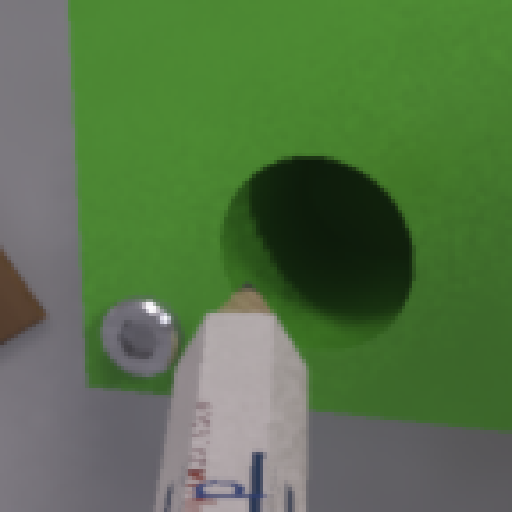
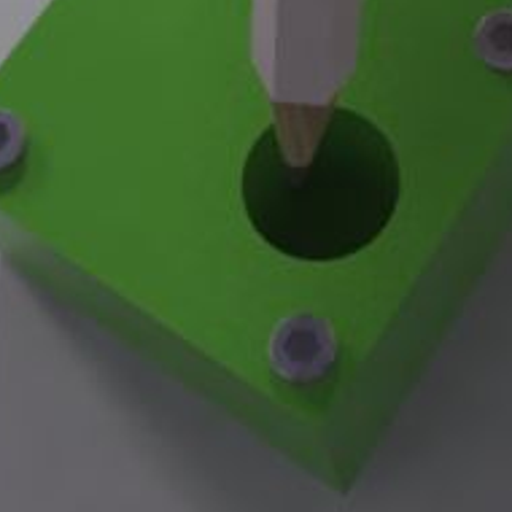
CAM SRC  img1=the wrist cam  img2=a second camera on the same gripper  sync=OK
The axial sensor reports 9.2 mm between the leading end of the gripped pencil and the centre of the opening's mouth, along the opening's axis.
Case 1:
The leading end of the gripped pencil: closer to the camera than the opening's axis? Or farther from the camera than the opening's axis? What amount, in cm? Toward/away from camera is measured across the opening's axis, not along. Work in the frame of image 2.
Closer, 0.2 cm

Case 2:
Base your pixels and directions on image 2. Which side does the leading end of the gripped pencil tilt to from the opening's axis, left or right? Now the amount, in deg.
Left, 10 deg

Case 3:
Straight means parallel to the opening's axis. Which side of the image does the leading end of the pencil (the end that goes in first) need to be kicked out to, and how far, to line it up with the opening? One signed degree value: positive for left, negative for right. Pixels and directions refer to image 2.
-10°

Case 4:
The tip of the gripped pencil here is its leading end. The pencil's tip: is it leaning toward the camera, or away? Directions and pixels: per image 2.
toward

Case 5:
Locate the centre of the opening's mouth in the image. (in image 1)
(317, 255)

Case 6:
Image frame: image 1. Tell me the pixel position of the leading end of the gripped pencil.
(248, 288)

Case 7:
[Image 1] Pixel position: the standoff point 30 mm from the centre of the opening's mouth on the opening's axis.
(213, 374)

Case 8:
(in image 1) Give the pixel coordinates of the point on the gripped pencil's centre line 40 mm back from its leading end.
(234, 464)

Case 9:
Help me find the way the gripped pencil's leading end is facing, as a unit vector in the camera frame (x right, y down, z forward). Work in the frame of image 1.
[-0.10, -0.47, 0.87]

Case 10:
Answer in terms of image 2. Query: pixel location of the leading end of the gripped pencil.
(296, 181)

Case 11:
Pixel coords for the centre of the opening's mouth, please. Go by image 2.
(320, 181)

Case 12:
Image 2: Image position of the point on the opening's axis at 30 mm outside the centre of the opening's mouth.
(292, 74)

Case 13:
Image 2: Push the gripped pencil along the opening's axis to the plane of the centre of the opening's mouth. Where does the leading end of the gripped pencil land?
(305, 210)

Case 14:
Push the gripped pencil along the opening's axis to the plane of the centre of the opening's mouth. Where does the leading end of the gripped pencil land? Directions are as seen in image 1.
(278, 255)

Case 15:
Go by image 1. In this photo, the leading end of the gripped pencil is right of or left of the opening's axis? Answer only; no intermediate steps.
Left

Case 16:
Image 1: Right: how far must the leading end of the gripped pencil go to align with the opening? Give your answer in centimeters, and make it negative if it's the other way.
0.3
